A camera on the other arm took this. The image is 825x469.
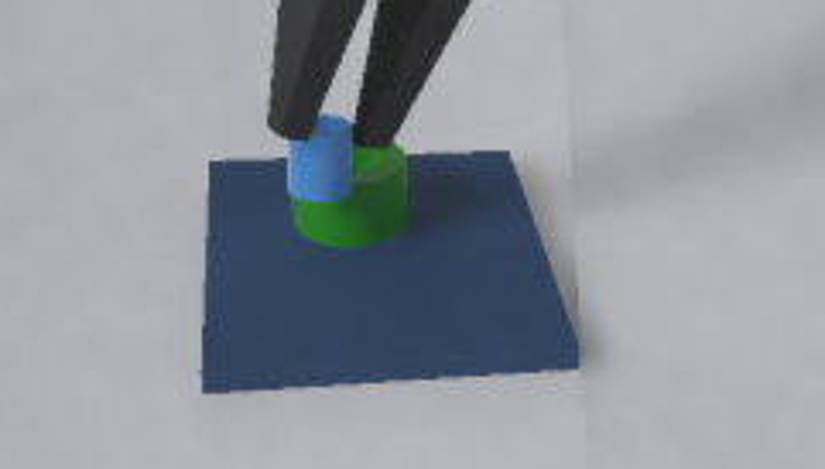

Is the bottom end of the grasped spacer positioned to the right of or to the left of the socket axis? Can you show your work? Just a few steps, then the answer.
Bottom at (319, 189), socket at (349, 156)
Gap along the axis ≈ 1.1 mm
Pushed straight in, it lands at (320, 194)
Its miss has a component of 30.1 px to the left
Scale that way ≈ 4.63 px/mm
Offset = 30.1 / 4.63 = 6.5 mm
Answer: Left
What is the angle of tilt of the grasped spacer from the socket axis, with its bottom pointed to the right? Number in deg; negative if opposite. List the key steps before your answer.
Bottom at (319, 189)
10 mm back along its center line: (320, 145)
If it were straight, that would be at (318, 148)
The difference has a component of 1.8 px to the right
At about 4.85 px/mm, that's 1.8 / 4.85 = 0.4 mm
Its back end leans asin(0.4 / 10) = 2° that way, so its bottom points to the left
Answer: -2
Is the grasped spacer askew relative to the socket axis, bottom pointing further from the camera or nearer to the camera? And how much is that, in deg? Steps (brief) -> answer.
If it were straight, the grasped spacer would be seen about 61° from end-on
It's seen about 68° from end-on
Its back end leans 68 - 61 = 7° further from the camera, so its bottom points nearer to the camera
Answer: 7° nearer
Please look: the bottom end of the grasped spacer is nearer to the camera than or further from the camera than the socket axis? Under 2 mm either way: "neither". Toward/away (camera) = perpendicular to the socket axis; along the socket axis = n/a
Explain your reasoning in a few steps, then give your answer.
Bottom at (319, 189), socket at (349, 156)
Gap along the axis ≈ 1.1 mm
Pushed straight in, it lands at (320, 194)
Its miss has a component of 36.9 px nearer to the camera
Scale that way ≈ 2.21 px/mm
Offset = 36.9 / 2.21 = 16.7 mm
Answer: Nearer
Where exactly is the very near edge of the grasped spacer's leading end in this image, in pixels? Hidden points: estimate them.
(320, 201)
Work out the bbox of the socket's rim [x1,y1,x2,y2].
[316, 141, 382, 172]
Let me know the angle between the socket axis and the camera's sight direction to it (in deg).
62
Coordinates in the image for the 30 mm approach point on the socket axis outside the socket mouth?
(347, 31)
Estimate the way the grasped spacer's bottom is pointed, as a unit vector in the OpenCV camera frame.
[-0.08, 0.91, 0.41]
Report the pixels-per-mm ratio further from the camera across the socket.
2.1
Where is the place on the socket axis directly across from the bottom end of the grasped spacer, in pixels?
(349, 152)
